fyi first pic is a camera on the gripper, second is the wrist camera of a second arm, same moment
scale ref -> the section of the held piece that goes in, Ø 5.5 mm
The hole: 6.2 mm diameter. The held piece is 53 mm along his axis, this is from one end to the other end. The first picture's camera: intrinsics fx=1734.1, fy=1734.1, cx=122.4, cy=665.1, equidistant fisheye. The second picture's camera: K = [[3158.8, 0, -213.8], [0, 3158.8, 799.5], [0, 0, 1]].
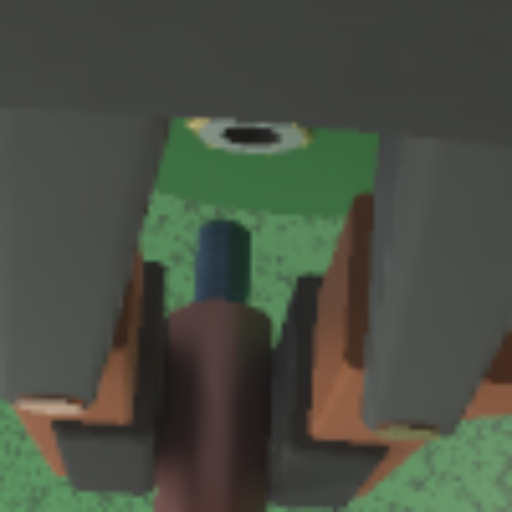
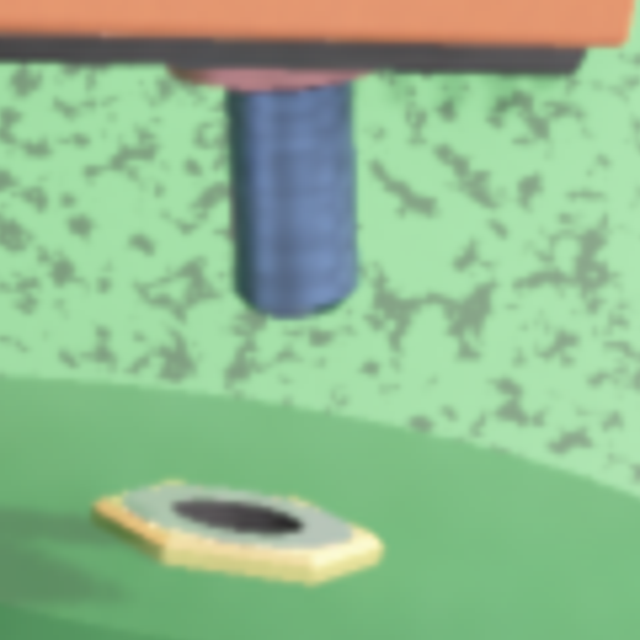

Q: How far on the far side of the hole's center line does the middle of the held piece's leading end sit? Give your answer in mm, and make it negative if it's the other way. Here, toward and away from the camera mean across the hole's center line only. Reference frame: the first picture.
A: -0.5

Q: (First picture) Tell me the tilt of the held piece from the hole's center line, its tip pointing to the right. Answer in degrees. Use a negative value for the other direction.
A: -1

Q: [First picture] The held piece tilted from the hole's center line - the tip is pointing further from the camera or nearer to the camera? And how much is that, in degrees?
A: Further, 14°

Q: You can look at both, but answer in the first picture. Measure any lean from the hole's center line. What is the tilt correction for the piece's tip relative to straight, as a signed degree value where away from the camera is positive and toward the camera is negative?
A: -14°
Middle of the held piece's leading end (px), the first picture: (224, 228)
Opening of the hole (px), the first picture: (251, 135)
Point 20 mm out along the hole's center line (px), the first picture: (239, 325)
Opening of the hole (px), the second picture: (237, 517)
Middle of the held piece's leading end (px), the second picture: (296, 305)
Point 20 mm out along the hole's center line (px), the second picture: (311, 74)
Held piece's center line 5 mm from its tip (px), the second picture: (292, 195)
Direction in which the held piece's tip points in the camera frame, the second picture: [0.10, 0.89, 0.44]
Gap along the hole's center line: 10.3 mm
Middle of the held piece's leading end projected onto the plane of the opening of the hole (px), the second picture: (259, 530)
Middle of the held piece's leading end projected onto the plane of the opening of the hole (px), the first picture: (231, 132)

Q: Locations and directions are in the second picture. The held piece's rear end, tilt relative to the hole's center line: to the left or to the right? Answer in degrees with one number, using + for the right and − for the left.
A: -11

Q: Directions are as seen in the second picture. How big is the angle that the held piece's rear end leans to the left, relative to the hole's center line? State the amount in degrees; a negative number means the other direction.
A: +11
